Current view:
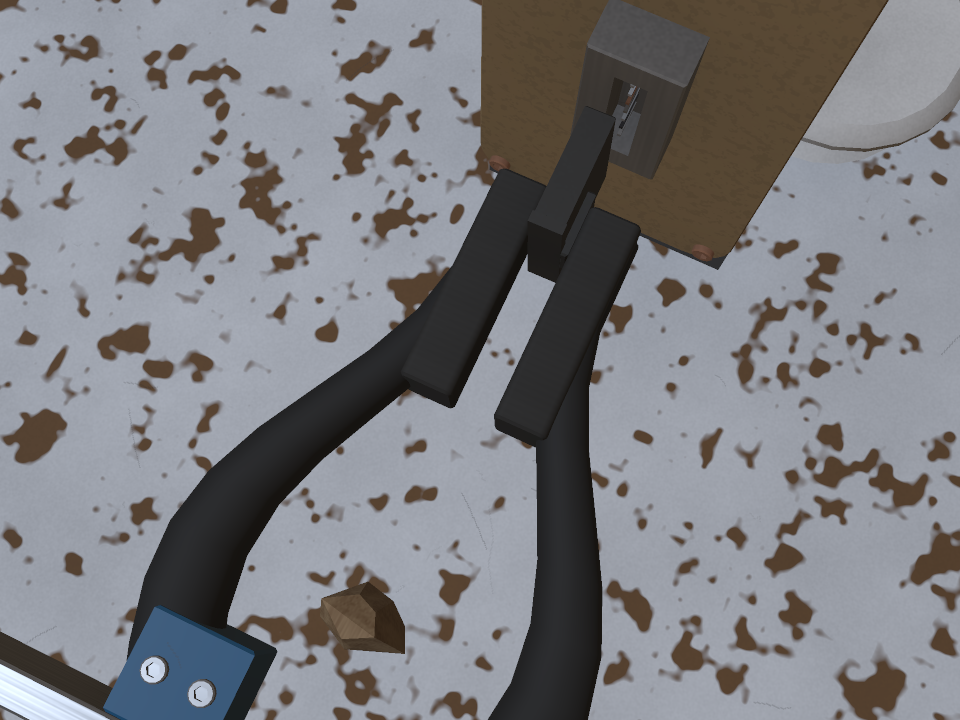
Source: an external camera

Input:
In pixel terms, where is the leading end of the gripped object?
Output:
[596, 142]
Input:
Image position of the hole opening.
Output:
[621, 118]
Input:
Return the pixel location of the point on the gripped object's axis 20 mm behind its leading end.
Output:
[549, 241]
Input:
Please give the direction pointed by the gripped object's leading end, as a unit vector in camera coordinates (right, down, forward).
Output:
[0.42, -0.89, 0.20]
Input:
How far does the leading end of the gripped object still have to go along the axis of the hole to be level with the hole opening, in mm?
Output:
7.1 mm
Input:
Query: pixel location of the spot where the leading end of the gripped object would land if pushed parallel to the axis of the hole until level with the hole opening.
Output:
[612, 108]
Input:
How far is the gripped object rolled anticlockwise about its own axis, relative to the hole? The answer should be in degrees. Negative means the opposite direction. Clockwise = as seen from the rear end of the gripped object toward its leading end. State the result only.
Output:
1.8
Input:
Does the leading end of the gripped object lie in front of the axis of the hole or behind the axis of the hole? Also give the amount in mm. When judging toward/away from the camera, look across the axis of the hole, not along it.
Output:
In front, 1.9 mm
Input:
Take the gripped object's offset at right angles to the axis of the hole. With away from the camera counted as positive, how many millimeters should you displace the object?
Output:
1.9 mm
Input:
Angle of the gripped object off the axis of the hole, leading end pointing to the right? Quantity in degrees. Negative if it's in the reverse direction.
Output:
-0.8
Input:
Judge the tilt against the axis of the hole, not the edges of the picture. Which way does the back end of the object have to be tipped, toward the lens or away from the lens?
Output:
Toward the lens
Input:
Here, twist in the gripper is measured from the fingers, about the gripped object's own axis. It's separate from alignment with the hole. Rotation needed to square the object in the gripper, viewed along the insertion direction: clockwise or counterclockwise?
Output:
Clockwise
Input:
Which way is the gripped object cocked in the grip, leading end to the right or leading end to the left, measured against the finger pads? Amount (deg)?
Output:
0.0°
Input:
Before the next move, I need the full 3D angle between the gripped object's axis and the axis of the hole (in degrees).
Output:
2.5°
